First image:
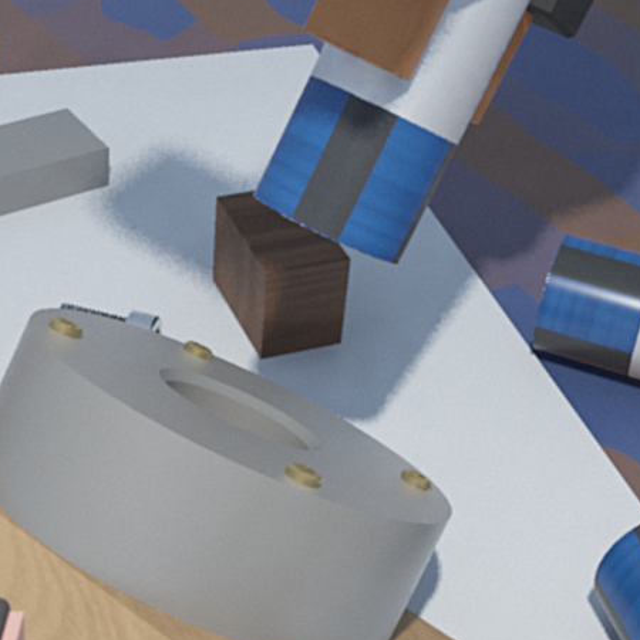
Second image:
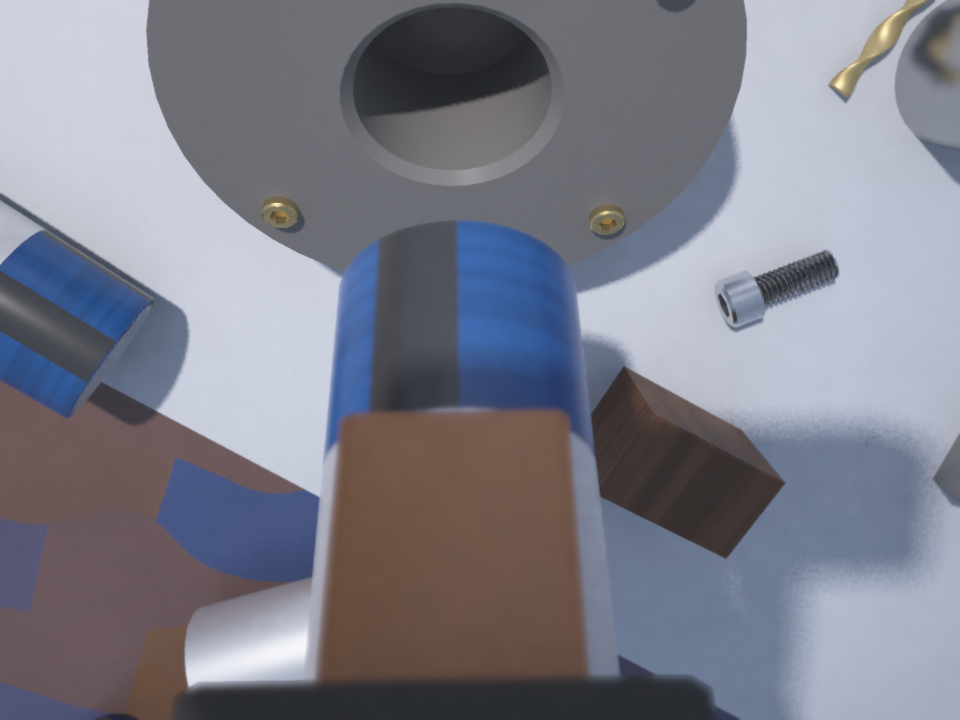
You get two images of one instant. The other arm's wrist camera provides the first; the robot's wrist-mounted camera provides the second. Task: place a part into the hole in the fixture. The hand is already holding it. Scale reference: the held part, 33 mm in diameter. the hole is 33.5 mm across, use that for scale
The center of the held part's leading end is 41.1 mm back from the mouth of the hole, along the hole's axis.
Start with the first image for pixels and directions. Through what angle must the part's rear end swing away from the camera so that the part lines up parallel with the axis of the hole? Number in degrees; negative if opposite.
0
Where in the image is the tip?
(324, 230)
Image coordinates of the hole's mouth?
(240, 408)
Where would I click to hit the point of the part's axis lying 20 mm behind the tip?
(368, 141)
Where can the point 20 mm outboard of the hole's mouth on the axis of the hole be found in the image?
(281, 322)
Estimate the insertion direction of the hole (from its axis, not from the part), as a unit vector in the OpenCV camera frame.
[-0.42, 0.90, 0.16]
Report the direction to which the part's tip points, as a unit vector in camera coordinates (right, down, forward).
[-0.43, 0.89, 0.16]
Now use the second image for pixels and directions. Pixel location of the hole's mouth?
(452, 104)
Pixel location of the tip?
(458, 299)
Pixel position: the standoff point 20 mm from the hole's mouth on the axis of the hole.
(455, 190)
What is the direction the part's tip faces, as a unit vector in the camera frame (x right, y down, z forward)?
[-0.02, -0.83, 0.56]
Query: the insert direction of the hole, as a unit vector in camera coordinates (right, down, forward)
[-0.03, -0.83, 0.55]
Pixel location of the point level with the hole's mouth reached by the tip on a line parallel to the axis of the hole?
(452, 104)
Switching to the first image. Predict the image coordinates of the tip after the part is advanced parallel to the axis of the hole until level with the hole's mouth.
(240, 408)
